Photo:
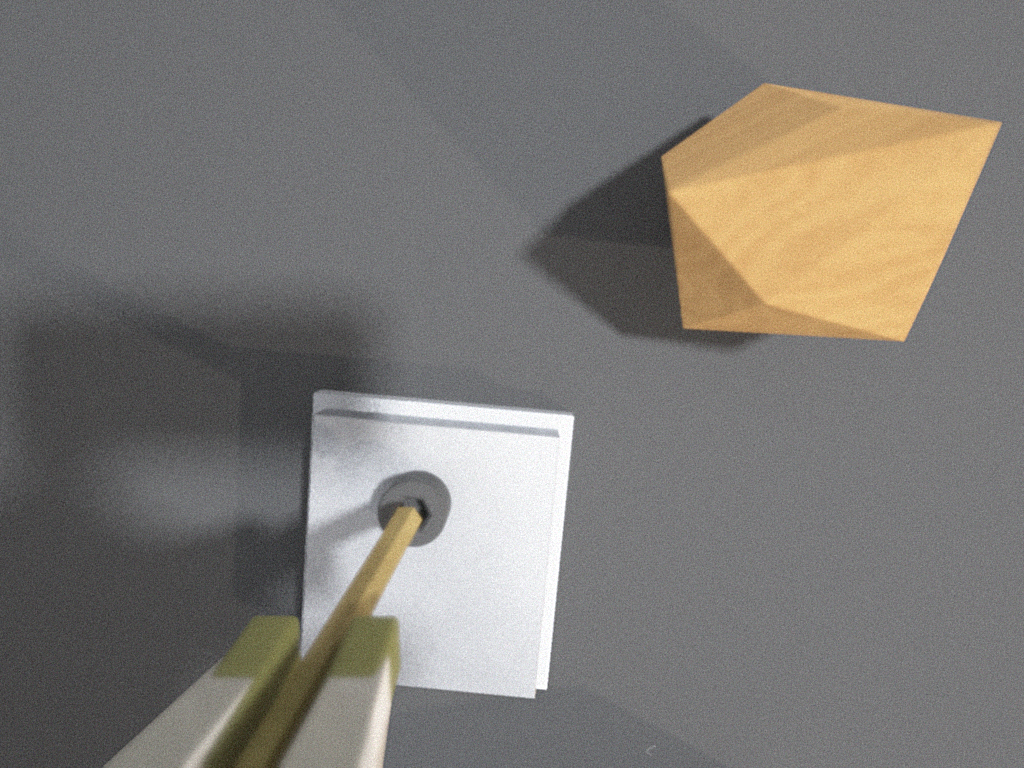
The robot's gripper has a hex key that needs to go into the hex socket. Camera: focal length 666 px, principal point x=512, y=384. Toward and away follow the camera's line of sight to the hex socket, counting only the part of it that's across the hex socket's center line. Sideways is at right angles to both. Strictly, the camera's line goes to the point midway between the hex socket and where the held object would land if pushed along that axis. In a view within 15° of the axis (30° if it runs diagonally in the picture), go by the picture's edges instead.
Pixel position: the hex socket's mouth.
x=411, y=514
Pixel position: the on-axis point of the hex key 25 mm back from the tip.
x=364, y=593
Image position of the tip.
x=407, y=518
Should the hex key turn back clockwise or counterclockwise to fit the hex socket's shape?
clockwise
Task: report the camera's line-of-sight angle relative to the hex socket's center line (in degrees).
20
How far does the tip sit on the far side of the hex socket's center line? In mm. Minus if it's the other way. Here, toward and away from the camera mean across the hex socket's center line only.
-0.7
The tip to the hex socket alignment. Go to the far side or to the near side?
Far side
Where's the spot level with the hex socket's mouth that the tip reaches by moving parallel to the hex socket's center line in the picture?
x=412, y=510
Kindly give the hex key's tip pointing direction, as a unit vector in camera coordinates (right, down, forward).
[0.09, -0.23, 0.97]
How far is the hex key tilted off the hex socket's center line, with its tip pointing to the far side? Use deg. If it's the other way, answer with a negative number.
-8
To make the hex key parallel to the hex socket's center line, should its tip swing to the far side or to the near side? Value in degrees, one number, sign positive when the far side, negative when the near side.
8
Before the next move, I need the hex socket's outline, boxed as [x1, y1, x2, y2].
[396, 499, 427, 528]
